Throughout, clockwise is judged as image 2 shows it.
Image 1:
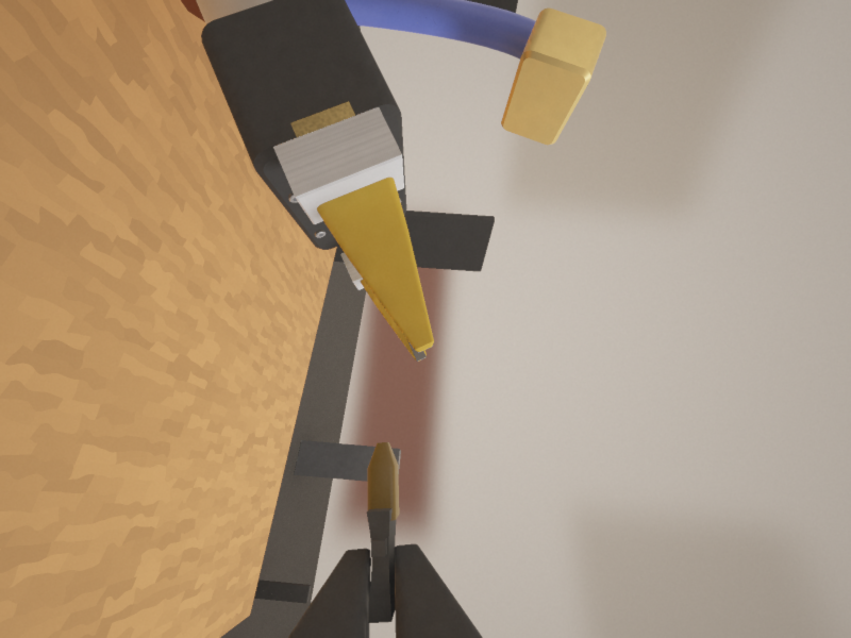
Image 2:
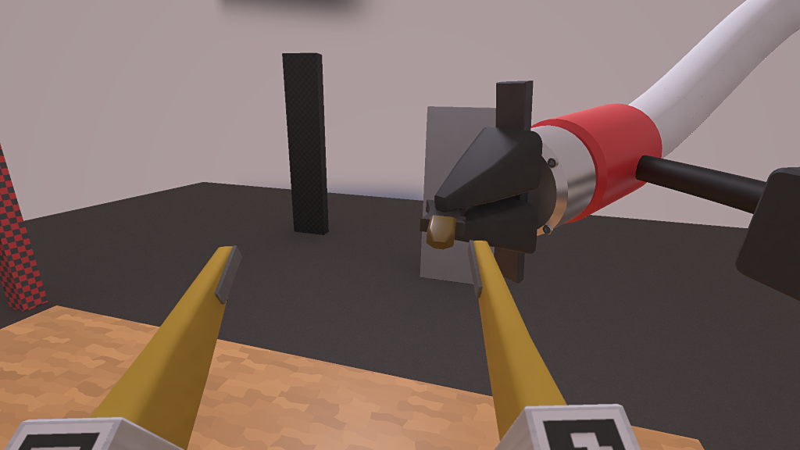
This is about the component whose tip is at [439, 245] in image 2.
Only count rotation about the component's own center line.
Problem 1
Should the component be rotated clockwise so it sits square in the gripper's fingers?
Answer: no
